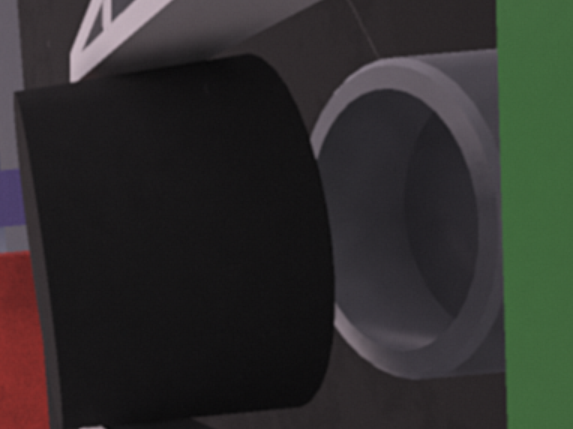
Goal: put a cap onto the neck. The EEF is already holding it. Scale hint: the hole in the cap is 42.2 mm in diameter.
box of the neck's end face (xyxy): [300, 65, 498, 372]
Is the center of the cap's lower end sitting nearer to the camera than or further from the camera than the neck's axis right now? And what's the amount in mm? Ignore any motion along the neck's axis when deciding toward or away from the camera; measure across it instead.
further, 1 mm
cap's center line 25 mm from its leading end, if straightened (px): [73, 246]
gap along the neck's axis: 15 mm
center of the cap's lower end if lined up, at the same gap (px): [267, 230]
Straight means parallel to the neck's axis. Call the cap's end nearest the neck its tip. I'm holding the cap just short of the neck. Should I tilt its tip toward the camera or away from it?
Away from the camera.
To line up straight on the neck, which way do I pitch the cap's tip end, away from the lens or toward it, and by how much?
Away from the lens, 9.8°
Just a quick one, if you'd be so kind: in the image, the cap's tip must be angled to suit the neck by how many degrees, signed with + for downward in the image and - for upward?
+2.6°
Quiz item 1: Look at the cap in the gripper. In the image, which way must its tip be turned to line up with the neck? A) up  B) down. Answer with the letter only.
B
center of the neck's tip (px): [382, 220]
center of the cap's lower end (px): [263, 230]
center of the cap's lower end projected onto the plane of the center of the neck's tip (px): [377, 220]
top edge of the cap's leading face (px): [238, 57]
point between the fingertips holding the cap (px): [119, 246]
